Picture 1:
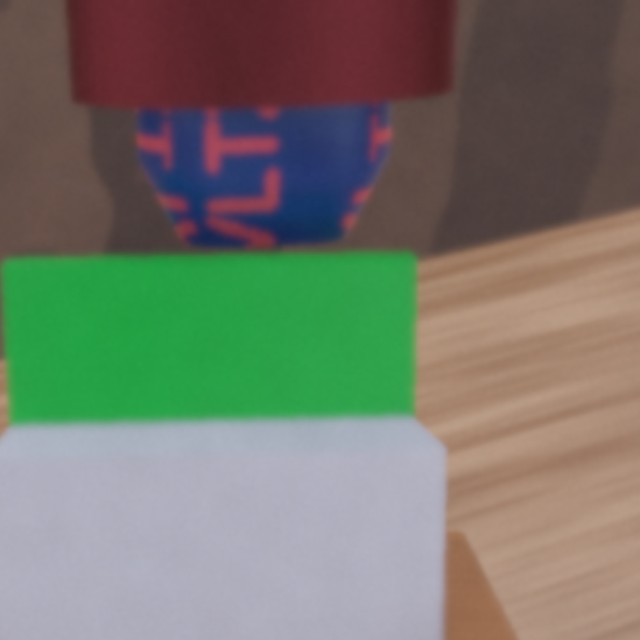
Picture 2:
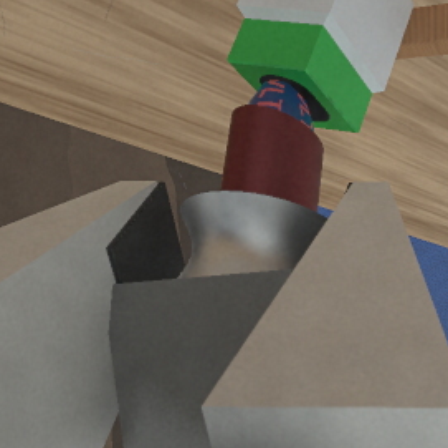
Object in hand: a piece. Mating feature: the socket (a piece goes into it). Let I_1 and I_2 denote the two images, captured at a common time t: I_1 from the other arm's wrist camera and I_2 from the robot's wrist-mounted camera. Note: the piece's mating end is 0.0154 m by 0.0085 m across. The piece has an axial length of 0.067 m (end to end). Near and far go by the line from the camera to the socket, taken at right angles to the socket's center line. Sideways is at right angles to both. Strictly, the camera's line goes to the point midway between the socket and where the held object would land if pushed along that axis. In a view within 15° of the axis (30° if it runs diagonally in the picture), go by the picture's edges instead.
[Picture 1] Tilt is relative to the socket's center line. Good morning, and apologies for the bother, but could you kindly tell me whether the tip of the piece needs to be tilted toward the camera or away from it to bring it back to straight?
Toward
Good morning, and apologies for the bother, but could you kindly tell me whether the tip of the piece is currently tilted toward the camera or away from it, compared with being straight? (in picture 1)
Away
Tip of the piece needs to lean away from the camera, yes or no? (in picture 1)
No
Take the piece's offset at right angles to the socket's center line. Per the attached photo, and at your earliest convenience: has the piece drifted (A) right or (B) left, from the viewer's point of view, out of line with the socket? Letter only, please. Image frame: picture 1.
A
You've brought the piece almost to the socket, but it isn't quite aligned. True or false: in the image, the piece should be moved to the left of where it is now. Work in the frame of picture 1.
True
